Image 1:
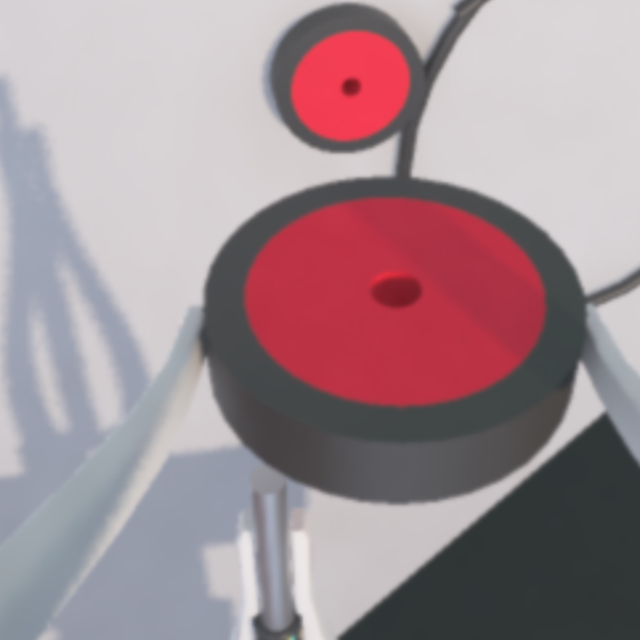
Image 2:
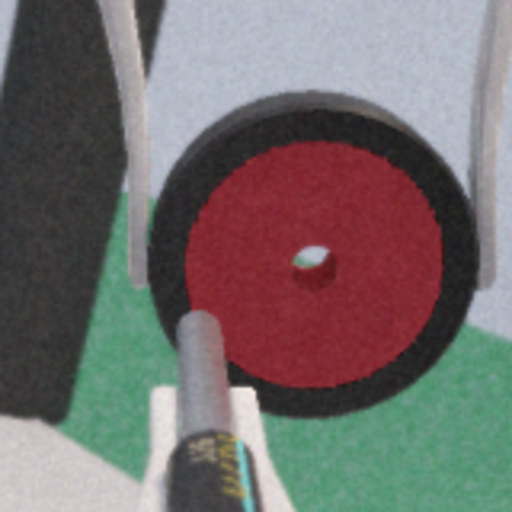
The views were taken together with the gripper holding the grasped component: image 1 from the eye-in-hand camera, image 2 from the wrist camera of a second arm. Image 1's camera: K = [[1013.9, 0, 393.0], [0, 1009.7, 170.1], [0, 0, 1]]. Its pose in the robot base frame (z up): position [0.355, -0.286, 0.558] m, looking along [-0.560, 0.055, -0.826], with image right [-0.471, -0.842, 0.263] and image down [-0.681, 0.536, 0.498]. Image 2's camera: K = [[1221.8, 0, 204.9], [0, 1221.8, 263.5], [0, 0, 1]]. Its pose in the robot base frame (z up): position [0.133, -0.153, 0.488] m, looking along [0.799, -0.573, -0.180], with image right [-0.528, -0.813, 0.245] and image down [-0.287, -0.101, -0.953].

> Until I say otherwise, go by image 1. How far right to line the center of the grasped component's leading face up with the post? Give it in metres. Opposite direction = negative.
-0.017
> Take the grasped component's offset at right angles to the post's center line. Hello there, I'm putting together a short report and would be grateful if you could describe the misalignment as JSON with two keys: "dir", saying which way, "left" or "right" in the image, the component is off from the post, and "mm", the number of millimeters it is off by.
{"dir": "right", "mm": 17}
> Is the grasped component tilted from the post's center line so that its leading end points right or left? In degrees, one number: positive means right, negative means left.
-1
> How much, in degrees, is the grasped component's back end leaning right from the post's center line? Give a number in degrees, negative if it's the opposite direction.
+1
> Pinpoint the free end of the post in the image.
(267, 479)
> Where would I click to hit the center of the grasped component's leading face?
(391, 353)
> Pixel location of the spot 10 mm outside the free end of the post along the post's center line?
(264, 434)
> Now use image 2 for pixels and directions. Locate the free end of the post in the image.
(198, 331)
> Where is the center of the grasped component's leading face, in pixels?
(314, 269)
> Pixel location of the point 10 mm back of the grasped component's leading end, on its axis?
(307, 249)
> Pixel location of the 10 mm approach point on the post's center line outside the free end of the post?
(196, 305)
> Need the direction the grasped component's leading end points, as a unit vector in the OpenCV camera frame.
[0.02, 0.29, -0.96]
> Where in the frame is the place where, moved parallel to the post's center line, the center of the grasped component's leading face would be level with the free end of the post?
(341, 332)
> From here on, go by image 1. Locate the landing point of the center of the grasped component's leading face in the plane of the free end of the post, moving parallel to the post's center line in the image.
(386, 478)
